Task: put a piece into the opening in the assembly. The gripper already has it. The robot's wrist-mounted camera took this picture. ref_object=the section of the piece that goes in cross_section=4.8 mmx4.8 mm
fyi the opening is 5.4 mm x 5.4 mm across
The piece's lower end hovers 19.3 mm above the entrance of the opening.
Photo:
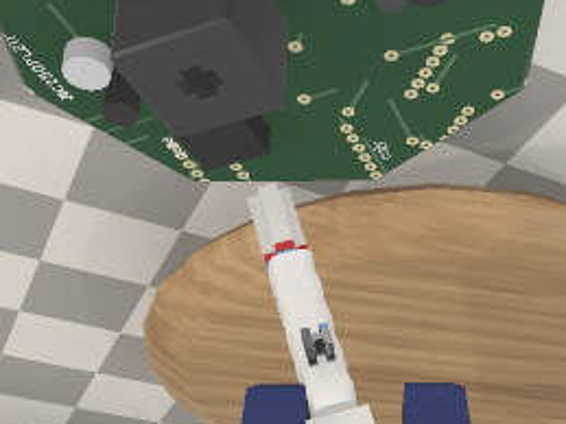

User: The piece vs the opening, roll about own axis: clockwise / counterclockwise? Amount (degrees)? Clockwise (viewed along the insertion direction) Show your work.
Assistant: Across its tip, its midline runs from (248, 203) to (289, 193)
Matched to the opening, that would run from (250, 207) to (287, 188)
So it's rolled about 20° clockwise
=> clockwise, 20°
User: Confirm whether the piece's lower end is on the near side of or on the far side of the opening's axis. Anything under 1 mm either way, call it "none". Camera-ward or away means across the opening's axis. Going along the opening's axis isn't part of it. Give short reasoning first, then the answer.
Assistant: Tip at (269, 198), opening at (200, 84)
Gap along the axis ≈ 19.3 mm
Pushed straight in, it lands at (273, 67)
Its miss has a component of 23.9 px to the near side
Scale that way ≈ 5.8 px/mm
Offset = 23.9 / 5.8 = 4.1 mm
=> near side
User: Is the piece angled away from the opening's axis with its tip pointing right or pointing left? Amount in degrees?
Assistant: left, 14°
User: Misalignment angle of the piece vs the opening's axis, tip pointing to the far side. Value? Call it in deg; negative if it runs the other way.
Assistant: 8
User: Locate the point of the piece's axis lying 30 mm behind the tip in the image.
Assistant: (335, 420)
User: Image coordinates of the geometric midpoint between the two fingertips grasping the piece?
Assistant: (355, 398)
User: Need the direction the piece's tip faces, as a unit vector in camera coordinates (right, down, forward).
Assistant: [-0.27, -0.83, 0.49]
